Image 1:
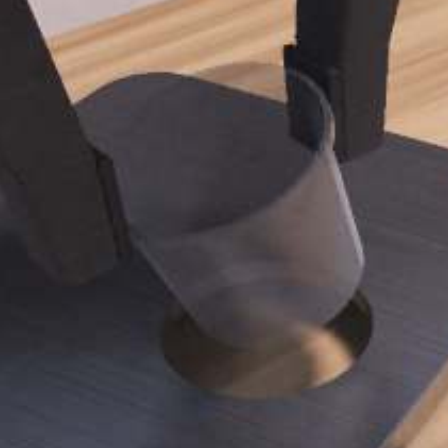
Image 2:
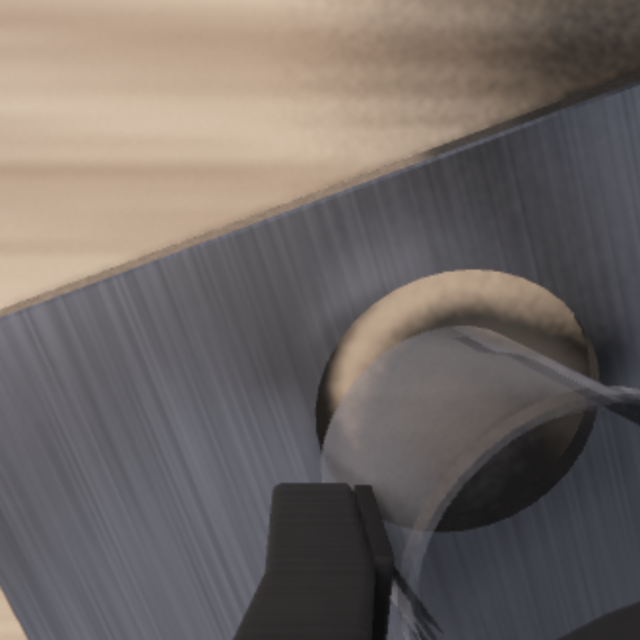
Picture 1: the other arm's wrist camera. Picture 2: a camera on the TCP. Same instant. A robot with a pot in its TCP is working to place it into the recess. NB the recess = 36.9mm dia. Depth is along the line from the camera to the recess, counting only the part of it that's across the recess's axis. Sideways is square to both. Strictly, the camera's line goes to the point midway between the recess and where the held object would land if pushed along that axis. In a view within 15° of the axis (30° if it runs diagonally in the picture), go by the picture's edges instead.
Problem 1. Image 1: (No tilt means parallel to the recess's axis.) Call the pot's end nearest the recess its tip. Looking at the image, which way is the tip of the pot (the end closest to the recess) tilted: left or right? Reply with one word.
right

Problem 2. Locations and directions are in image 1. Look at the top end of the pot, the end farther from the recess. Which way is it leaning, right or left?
Left

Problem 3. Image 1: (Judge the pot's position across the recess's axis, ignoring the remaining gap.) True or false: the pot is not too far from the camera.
False

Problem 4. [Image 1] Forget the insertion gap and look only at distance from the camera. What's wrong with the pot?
Too far from the camera.

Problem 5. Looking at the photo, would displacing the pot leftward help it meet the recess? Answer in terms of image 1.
Yes

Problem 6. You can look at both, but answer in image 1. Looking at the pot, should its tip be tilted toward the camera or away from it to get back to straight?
toward

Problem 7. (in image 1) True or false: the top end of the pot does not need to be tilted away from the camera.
False
